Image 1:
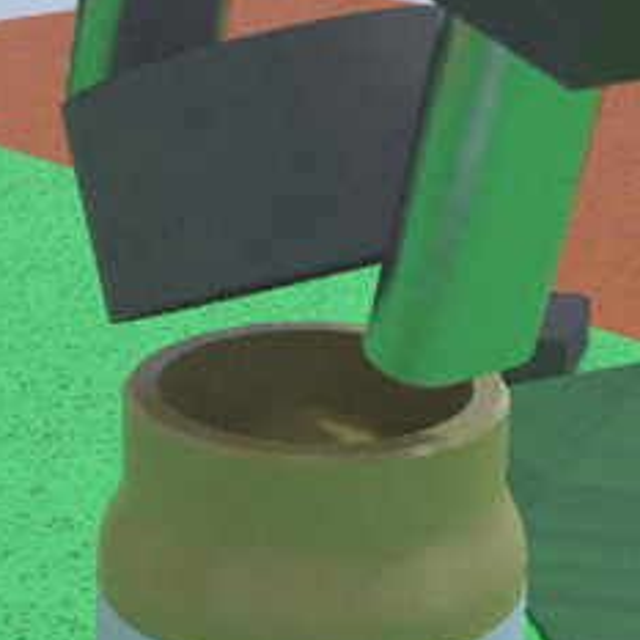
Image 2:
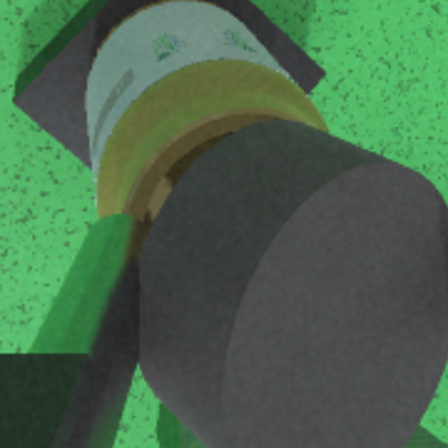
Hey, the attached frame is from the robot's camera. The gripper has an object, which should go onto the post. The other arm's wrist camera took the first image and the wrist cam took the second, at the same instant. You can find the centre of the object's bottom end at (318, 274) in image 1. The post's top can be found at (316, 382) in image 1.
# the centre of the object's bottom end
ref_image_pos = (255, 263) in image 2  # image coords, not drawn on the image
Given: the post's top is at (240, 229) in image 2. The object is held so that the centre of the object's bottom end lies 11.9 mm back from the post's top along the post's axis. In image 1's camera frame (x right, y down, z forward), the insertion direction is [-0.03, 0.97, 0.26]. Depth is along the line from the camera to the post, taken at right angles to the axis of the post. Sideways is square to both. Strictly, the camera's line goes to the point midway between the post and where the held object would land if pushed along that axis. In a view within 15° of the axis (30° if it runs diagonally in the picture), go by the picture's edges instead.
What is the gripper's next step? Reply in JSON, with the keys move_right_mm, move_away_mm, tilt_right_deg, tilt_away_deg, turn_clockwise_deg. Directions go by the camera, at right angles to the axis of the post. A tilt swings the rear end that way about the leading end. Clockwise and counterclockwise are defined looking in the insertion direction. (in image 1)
{"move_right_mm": 0.0, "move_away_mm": 0.2, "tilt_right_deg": 15, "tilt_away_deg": -19, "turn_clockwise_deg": 0}
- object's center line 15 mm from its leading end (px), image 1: (284, 134)
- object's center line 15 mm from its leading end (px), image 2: (319, 305)
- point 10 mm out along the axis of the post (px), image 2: (253, 258)
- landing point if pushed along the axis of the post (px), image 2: (240, 228)
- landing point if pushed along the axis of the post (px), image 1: (316, 382)

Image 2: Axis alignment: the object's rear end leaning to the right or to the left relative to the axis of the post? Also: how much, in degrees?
right, 22 degrees

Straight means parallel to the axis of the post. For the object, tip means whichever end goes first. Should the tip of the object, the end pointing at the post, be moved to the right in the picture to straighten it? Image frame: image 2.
Yes
